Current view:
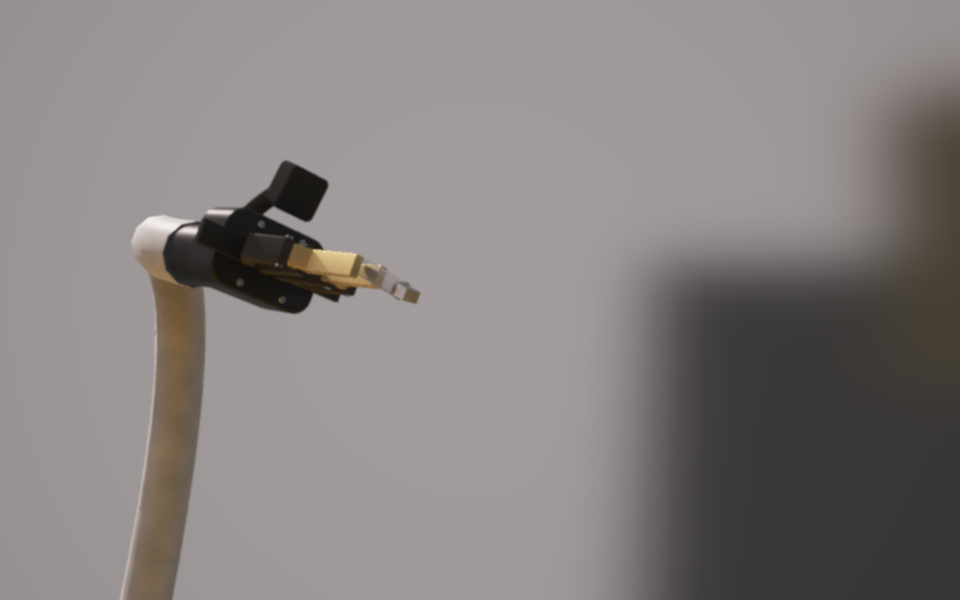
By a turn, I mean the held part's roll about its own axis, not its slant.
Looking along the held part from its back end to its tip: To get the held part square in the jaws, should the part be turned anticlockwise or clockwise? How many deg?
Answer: anticlockwise, 7 degrees

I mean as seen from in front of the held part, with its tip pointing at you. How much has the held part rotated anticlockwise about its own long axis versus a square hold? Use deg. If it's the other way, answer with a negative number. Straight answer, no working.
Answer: 7

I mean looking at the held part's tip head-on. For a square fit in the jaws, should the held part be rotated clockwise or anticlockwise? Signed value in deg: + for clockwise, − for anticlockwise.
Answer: 7

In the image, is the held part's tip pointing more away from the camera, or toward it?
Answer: toward
